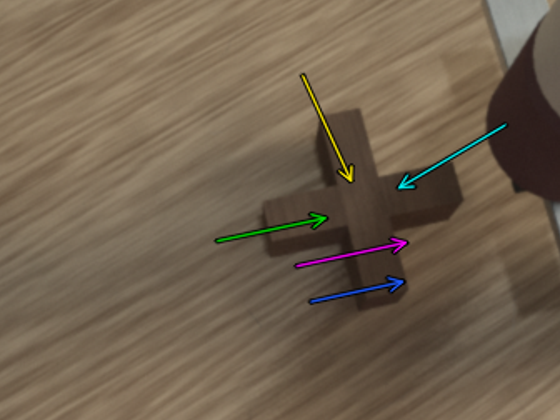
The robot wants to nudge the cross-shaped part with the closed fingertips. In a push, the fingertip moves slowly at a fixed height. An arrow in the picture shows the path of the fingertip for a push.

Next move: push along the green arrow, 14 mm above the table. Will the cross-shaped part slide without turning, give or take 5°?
Yes.
